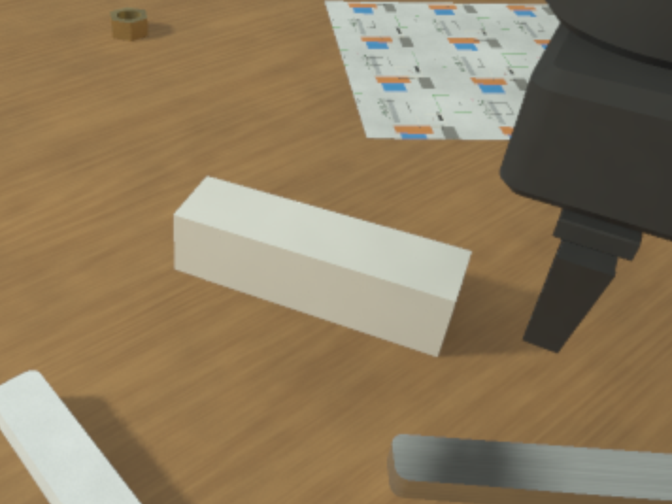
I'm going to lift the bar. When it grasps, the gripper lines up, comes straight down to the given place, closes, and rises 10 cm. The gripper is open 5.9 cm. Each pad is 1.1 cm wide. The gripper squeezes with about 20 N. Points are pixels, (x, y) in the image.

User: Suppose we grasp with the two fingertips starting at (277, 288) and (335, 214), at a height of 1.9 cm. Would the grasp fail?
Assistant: No.
